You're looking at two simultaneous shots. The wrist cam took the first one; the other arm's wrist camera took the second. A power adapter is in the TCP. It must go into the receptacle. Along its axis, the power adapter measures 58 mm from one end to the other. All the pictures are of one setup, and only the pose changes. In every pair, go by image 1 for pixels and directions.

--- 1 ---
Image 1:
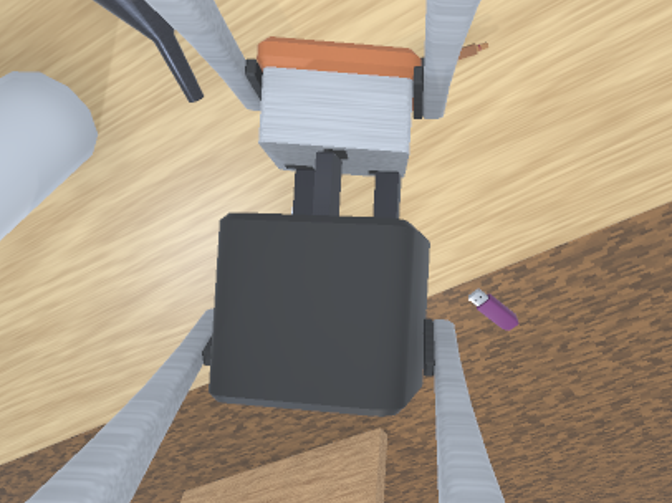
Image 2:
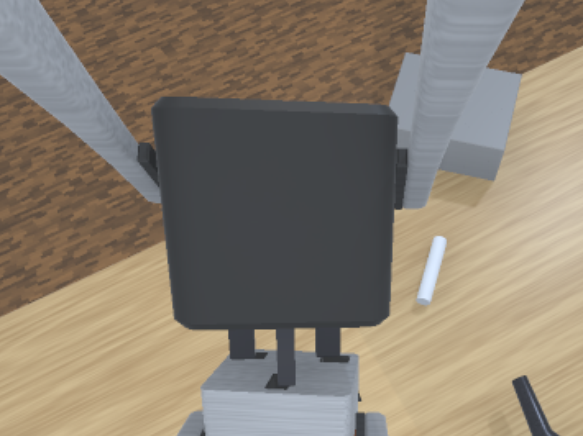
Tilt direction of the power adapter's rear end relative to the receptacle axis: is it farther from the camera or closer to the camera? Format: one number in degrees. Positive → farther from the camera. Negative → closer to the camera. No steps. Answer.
0
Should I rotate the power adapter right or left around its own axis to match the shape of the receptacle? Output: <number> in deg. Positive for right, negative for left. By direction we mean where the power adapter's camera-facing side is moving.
12
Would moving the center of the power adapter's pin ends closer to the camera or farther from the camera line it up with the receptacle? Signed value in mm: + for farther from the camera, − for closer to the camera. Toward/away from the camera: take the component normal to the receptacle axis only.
-0.1
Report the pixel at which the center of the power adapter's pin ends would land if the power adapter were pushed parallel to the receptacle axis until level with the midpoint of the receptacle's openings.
(338,162)

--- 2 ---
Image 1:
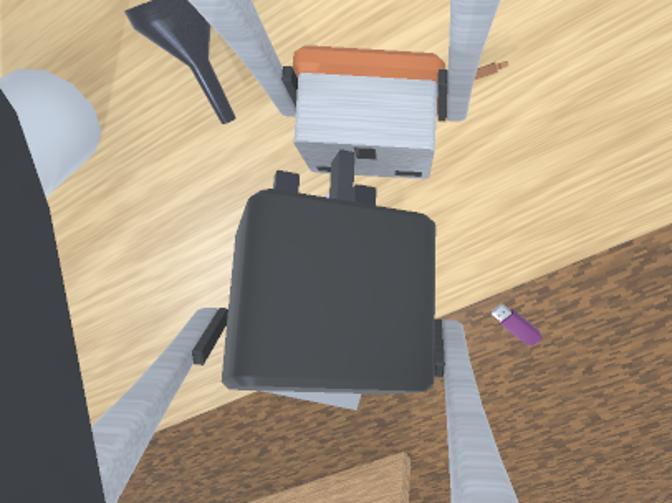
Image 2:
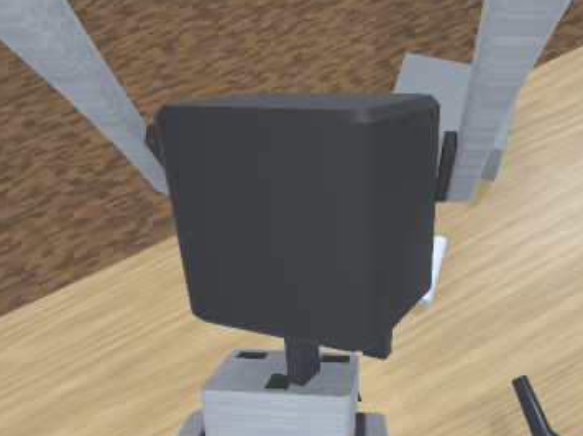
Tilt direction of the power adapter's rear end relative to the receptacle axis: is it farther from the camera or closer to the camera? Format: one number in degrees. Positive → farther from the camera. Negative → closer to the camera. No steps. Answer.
-9
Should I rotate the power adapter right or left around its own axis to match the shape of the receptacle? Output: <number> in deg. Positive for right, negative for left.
-21
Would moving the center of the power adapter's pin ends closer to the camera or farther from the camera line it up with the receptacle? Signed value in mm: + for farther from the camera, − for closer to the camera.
-1.2
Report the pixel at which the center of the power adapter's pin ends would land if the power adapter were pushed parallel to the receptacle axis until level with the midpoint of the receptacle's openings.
(335,160)

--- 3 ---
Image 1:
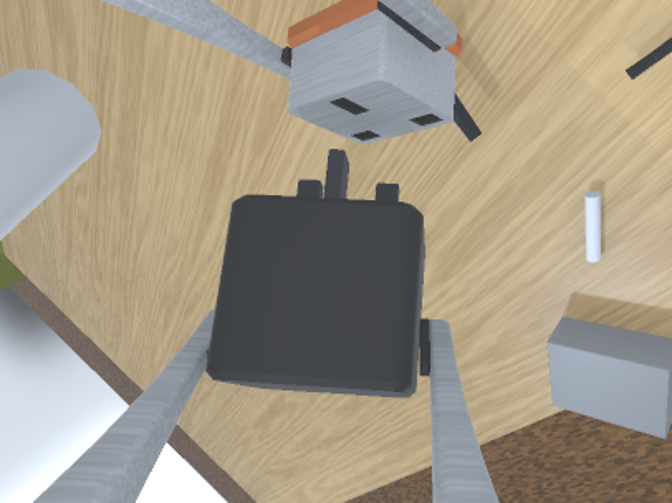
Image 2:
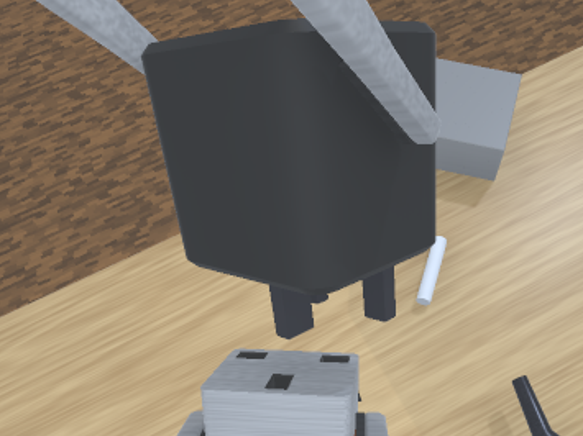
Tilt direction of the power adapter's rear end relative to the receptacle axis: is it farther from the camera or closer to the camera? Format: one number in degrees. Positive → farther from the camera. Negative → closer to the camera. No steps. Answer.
-8
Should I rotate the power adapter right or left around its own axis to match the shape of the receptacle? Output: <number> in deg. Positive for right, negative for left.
-37
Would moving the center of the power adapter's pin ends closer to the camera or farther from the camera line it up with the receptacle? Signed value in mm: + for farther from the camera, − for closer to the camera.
-5.7
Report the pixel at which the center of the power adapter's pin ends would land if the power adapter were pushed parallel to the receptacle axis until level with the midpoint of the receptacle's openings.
(347,122)

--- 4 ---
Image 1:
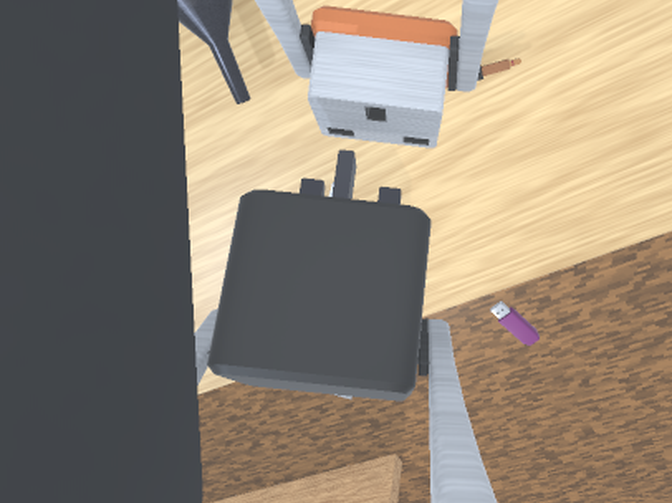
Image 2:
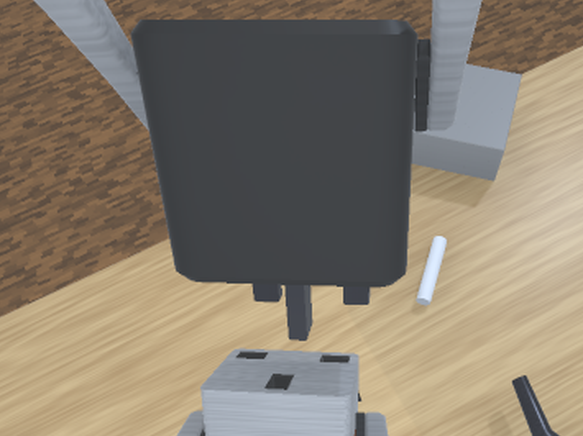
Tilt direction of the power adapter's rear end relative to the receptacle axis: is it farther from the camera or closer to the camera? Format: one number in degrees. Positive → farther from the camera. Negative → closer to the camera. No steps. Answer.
-11
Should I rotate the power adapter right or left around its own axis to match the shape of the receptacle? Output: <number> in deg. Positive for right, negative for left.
0
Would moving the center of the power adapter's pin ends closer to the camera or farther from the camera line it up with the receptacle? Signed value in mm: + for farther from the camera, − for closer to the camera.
1.4
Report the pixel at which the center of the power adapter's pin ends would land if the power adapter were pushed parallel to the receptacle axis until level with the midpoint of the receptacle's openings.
(356,119)

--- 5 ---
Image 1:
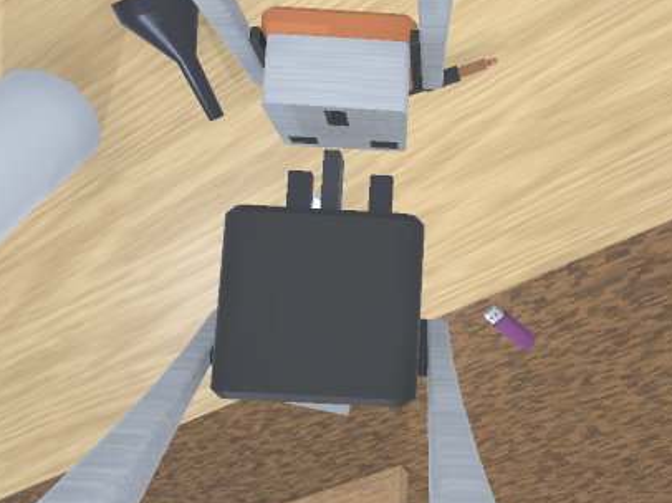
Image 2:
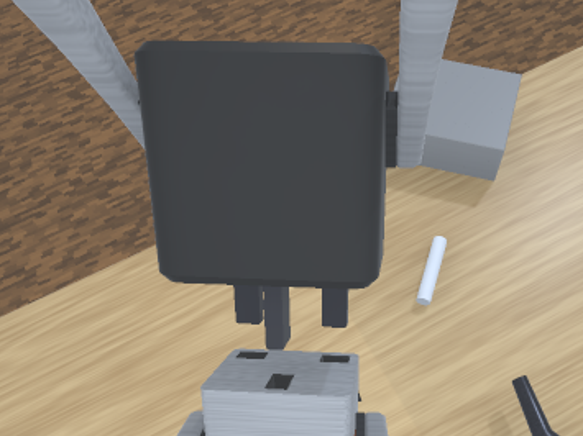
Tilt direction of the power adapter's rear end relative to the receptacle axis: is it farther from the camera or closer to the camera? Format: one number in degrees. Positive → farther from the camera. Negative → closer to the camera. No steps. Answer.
0
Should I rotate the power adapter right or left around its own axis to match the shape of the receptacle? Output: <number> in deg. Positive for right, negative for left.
0
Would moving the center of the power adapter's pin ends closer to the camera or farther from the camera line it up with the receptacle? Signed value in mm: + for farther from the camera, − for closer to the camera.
0.0
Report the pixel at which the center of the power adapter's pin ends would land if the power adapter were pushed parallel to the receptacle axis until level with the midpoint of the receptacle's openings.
(340,129)
